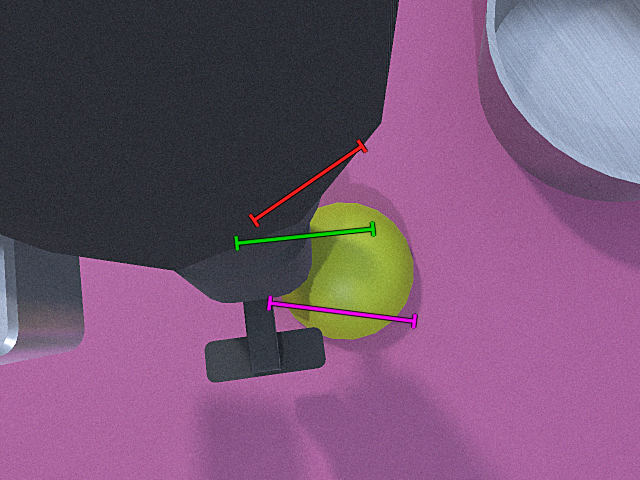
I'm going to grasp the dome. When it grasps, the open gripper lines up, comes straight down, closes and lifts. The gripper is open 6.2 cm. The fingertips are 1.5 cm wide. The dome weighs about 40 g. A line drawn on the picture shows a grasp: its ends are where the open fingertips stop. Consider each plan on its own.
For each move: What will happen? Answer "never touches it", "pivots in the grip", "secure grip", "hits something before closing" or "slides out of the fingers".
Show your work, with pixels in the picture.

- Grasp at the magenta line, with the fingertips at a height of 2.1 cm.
Open fingertips: (269, 303) and (414, 321)
Way in: clear.
The fingers overlap it by 0.8 cm from their tips.
They meet a corner or a slope.
That's too steep for friction to hold.
Answer: slides out of the fingers

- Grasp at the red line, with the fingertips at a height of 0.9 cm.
Open fingertips: (254, 220) and (361, 146)
Way in: clear.
Between the pads: nothing. They close 0.5 cm to the side of it.
Answer: never touches it
